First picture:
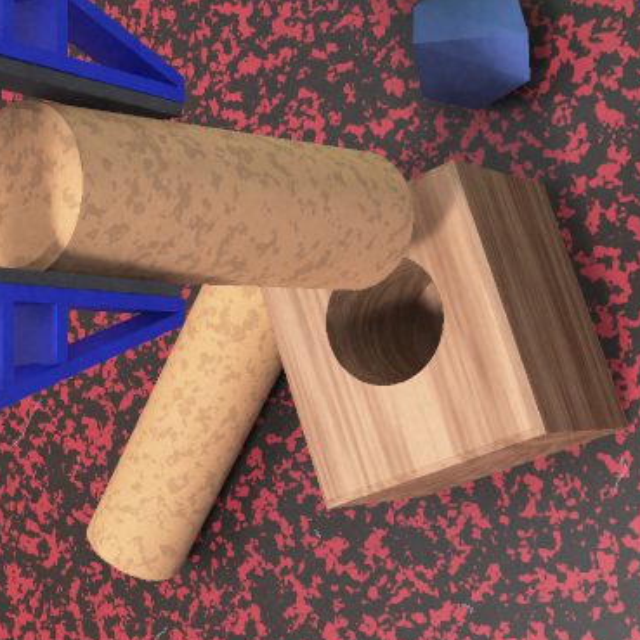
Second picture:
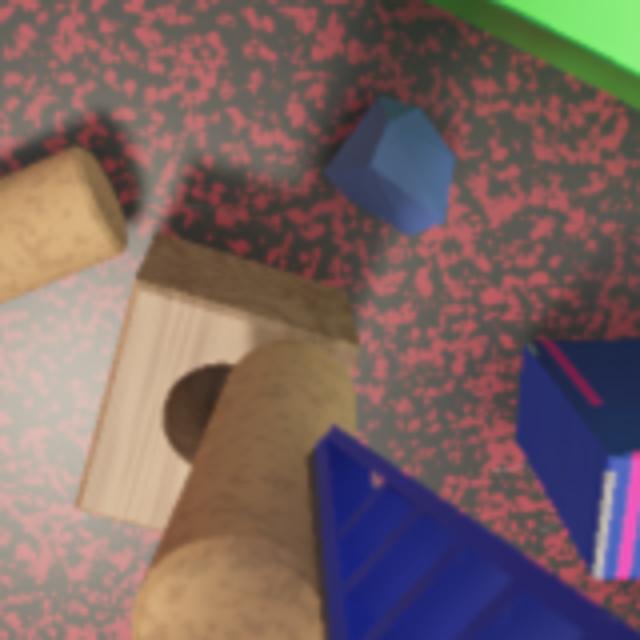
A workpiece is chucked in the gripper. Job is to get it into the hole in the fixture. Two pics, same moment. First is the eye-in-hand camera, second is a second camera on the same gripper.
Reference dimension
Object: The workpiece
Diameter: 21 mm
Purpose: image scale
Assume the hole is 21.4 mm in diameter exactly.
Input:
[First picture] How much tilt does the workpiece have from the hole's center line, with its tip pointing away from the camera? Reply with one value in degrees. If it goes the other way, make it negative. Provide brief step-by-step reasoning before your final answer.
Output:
If it were straight, the workpiece would be seen about 30° from end-on
It's seen about 36° from end-on
Its back end leans 36 - 30 = 6° away from the camera, so its tip points towards the camera
So: -6
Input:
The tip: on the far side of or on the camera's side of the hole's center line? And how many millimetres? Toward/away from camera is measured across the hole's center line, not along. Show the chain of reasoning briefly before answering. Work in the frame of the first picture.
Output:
The first picture: tip at (359,221), hole at (383,319)
The second picture: tip at (290,400), hole at (222,419)
Let g be the gap along the axis, d the offset away from the first picture's camera, and s the offset downward in the first picture
s ≈ -14.8 mm
In the first picture it looks 4.8 mm out along the axis: 0.48 g + 0.88 d + 0.06 s = 4.8
In the second picture it looks -4.1 mm out along the axis: 0.39 g - 0.59 d + 0.7 s = -4.1
Solving: g = 14.2 mm, d = -1.3 mm
So: Camera's side, 1.3 mm
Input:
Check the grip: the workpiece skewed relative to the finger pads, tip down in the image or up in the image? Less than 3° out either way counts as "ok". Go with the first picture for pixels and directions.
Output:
ok
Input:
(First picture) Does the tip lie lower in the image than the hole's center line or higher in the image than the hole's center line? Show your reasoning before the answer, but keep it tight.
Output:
Tip at (359,221), hole at (383,319)
Gap along the axis ≈ 14.1 mm
Pushed straight in, it lands at (403,229)
Its miss has a component of 92.5 px up in the image
Scale that way ≈ 6.25 px/mm
Offset = 92.5 / 6.25 = 14.8 mm
So: Higher
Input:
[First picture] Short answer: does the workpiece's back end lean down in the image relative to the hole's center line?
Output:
Yes
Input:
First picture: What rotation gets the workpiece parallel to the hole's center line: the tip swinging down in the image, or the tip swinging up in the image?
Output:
Down
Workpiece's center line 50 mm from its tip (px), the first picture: (127,199)
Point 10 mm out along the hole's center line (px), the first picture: (352,317)
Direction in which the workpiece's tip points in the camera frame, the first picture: [0.70, -0.03, 0.71]
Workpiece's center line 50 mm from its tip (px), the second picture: (257,547)
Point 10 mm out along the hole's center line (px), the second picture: (220,443)
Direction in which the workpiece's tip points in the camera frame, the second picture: [0.08, -0.37, 0.93]
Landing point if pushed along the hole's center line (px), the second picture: (288,369)
